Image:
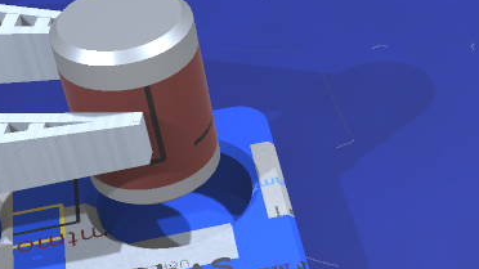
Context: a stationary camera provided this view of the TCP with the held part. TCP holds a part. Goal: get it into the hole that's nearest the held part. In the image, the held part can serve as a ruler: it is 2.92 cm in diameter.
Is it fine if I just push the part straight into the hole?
No. Move the part 2.5 mm right. Then push it straight in.
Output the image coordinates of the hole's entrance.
(173, 189)
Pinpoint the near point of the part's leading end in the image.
(165, 202)
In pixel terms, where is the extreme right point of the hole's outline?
(249, 172)
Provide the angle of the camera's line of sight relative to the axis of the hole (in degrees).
50.8 degrees
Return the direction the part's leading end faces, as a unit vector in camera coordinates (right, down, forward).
[0.00, 0.75, 0.66]
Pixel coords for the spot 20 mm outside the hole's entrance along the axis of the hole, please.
(157, 121)
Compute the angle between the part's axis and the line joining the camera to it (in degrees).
51.8 degrees
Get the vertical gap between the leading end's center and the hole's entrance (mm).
5.8 mm
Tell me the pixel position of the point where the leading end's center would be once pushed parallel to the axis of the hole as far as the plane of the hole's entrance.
(161, 187)
